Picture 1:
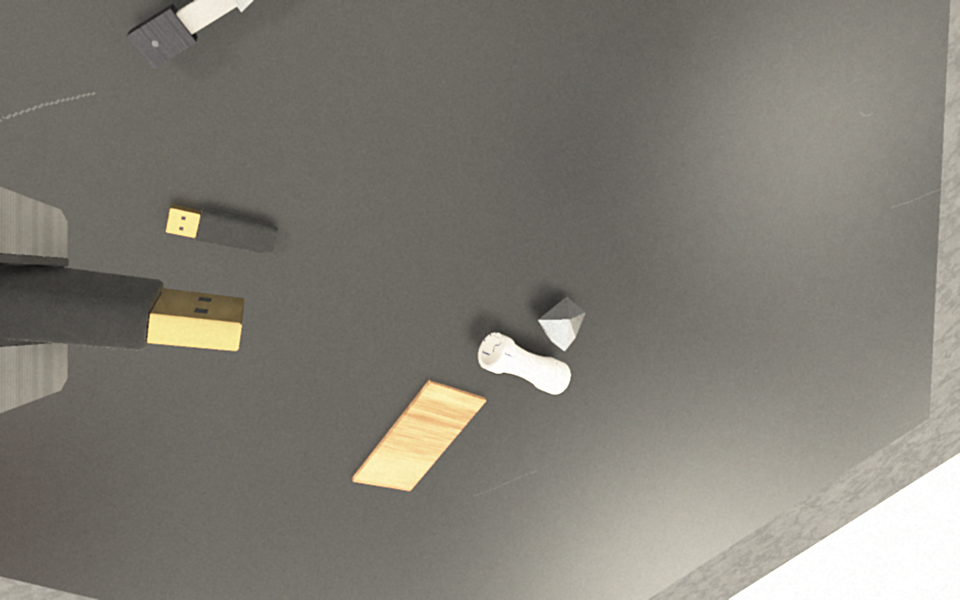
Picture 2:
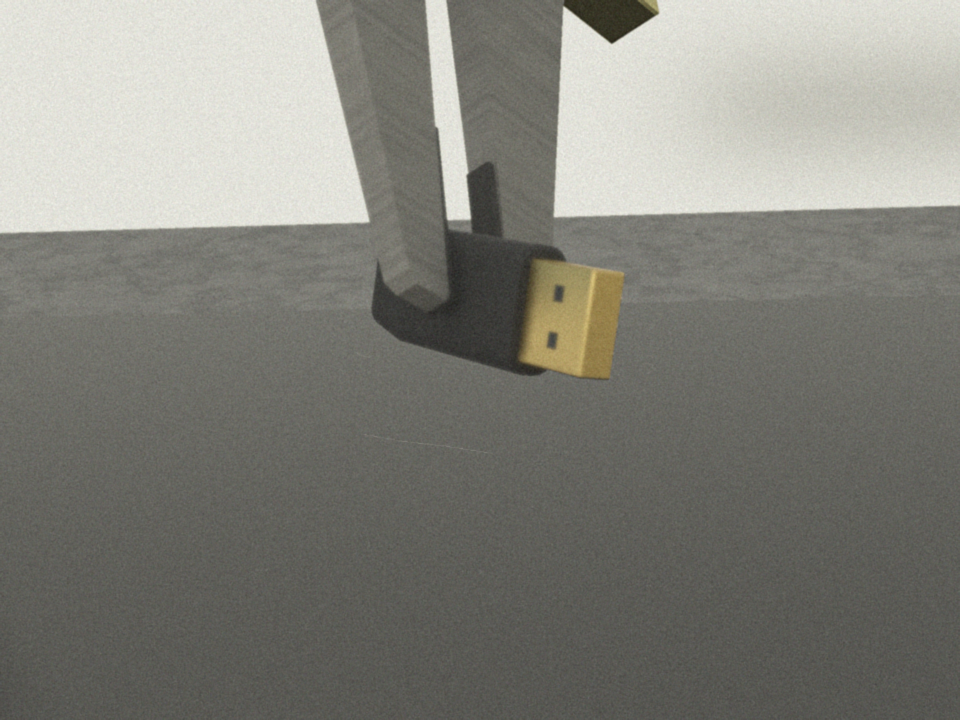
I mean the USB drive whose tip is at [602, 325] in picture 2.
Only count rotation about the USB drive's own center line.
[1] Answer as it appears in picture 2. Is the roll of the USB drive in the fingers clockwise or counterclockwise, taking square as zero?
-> Counterclockwise
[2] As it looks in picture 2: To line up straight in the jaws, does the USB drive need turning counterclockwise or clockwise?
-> Clockwise
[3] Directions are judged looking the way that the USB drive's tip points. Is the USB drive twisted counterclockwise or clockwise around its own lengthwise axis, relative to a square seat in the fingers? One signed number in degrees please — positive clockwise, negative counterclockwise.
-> 19
